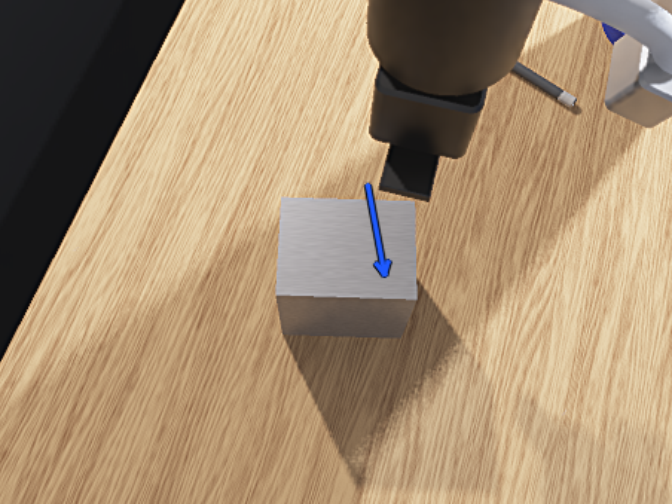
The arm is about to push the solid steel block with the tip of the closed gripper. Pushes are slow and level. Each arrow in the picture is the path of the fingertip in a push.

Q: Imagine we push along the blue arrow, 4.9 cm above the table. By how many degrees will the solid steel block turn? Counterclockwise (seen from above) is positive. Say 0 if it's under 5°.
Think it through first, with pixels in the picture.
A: The push goes from [367, 185] to [384, 274].
In the picture, it goes mostly down.
The center of mass is at [344, 272].
The push's line passes right of the center of mass.
Pushing down, right of the center of mass, turns it clockwise.
Answer: -45
